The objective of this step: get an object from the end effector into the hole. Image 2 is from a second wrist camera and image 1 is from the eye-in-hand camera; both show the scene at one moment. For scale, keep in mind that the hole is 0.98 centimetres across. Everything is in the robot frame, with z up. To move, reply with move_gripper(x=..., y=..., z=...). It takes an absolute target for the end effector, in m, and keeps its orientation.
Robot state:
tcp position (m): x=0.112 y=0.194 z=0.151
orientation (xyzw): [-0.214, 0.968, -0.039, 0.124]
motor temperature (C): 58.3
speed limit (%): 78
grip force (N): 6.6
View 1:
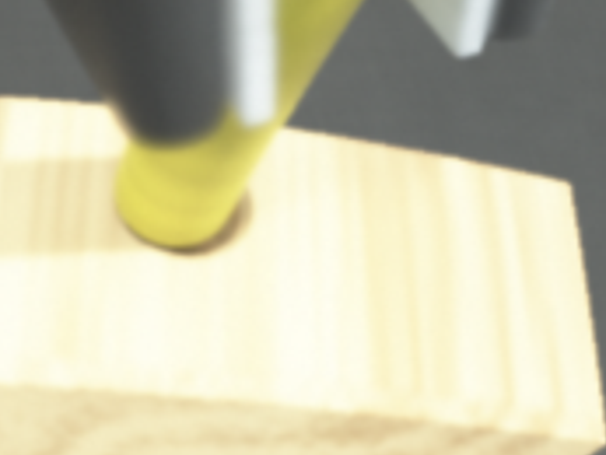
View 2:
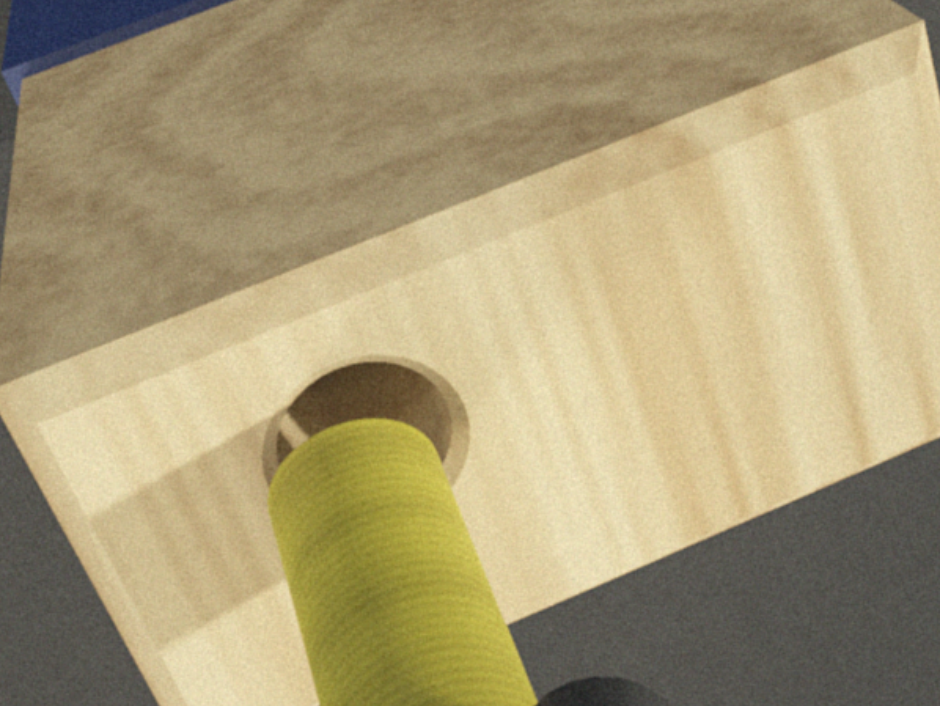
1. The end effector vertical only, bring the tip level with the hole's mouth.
move_gripper(x=0.112, y=0.194, z=0.149)
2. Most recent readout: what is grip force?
6.6 N
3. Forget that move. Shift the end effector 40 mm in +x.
move_gripper(x=0.152, y=0.194, z=0.151)
